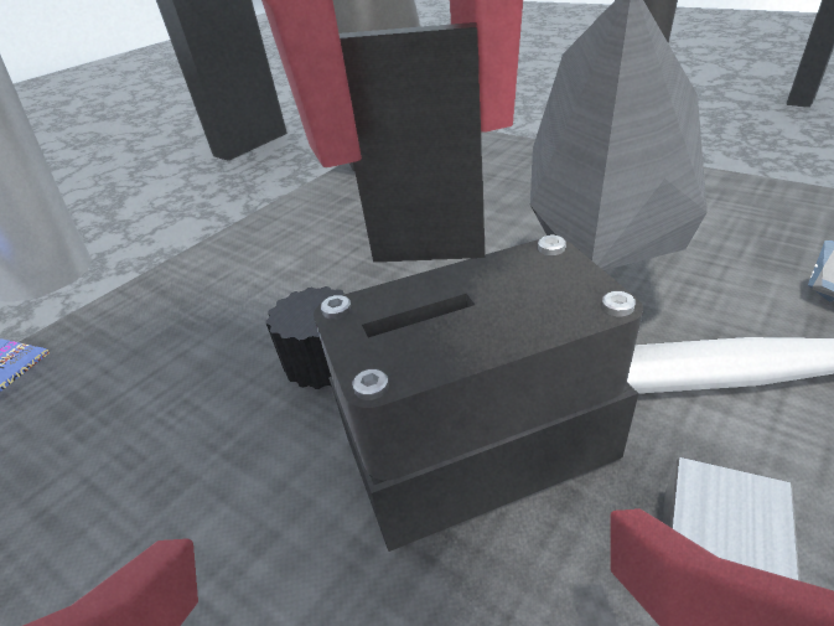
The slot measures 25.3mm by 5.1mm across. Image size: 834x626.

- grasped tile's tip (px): x=429, y=255
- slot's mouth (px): x=419, y=314
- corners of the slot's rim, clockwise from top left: x=361, y=324, x=466, y=293, x=475, y=305, x=367, y=337
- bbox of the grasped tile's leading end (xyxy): [373, 248, 485, 262]
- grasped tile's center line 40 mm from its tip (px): x=404, y=41
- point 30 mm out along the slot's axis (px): x=401, y=184
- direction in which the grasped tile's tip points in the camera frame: [0.08, 0.71, 0.70]
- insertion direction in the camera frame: [0.07, 0.72, 0.69]
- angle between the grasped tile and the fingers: 1 degree
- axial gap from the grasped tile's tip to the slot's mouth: 12 mm
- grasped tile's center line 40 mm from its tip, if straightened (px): x=406, y=40

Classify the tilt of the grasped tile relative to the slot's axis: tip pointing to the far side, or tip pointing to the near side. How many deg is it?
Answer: far side, 1 degree

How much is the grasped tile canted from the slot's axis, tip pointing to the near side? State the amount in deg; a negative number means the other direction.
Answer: -1

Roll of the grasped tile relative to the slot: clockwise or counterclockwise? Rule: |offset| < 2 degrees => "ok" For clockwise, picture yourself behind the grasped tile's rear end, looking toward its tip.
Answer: clockwise

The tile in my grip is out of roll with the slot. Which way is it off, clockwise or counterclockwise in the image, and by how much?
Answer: Clockwise, by 25°.

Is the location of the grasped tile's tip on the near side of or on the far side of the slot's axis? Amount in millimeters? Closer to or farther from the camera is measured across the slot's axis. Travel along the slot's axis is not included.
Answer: far side, 5 mm

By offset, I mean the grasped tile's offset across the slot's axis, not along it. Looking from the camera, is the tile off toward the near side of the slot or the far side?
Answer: Far side

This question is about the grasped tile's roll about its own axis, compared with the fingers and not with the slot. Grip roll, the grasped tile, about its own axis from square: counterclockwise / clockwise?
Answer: clockwise
